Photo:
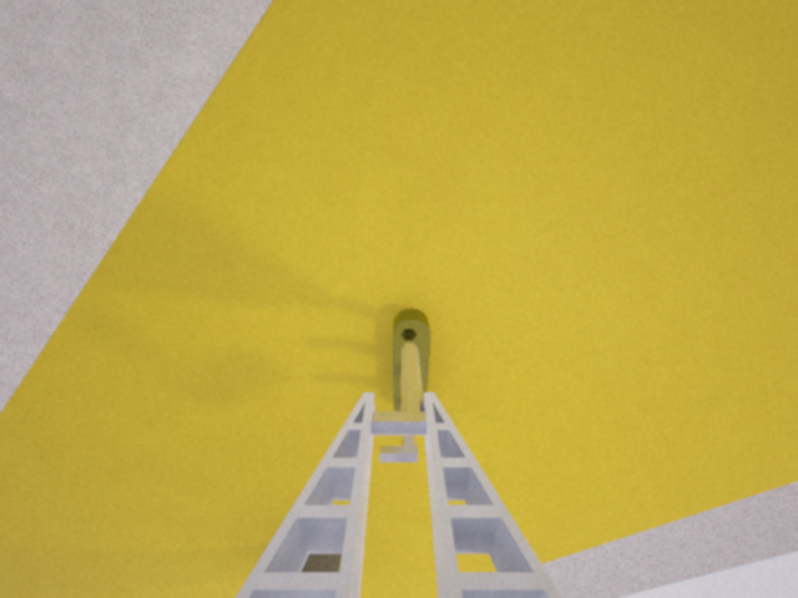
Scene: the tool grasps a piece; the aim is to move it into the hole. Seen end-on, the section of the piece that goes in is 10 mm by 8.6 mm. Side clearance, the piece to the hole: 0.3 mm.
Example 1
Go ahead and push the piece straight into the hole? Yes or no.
Yes. It's lined up and straight, so guide it straight in.

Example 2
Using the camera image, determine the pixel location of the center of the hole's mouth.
(408, 334)

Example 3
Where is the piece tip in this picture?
(409, 348)

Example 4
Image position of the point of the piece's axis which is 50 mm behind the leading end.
(414, 421)

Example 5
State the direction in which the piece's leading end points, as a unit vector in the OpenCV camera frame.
[0.00, -0.46, 0.89]

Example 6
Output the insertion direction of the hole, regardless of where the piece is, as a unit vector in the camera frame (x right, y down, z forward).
[0.00, -0.46, 0.89]

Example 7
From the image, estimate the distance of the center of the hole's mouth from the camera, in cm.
17.6 cm

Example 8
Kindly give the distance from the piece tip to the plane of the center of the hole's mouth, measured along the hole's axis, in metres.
0.0143 m

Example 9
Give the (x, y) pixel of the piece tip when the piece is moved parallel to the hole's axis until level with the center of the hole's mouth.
(408, 334)

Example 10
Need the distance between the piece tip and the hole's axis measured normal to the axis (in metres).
0.0002 m
